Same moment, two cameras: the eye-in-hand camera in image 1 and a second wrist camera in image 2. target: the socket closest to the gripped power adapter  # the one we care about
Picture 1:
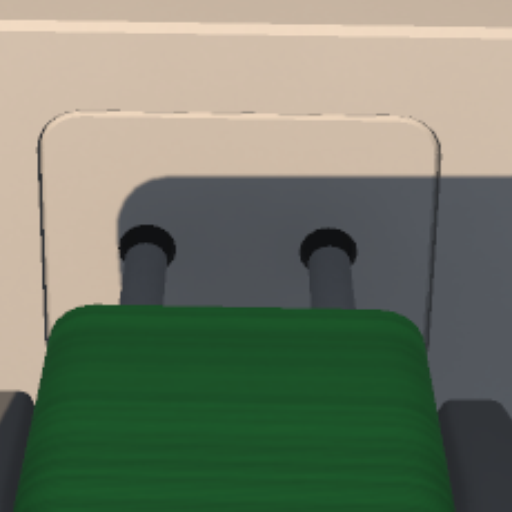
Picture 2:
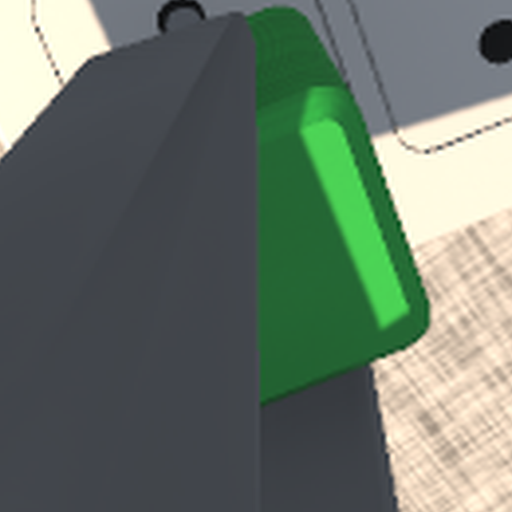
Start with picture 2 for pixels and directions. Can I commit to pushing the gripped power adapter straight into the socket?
Yes. It's lined up and straight, so slide it straight in.
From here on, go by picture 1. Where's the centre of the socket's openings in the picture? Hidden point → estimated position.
(237, 250)
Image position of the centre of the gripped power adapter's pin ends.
(237, 259)
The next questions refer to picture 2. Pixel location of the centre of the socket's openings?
(208, 86)
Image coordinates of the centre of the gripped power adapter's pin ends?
(210, 89)
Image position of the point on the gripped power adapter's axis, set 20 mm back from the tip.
(237, 158)
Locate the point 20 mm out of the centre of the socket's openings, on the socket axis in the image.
(234, 154)
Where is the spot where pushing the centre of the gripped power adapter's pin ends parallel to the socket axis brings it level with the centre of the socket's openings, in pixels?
(209, 85)
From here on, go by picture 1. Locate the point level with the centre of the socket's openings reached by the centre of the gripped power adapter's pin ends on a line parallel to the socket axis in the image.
(237, 251)
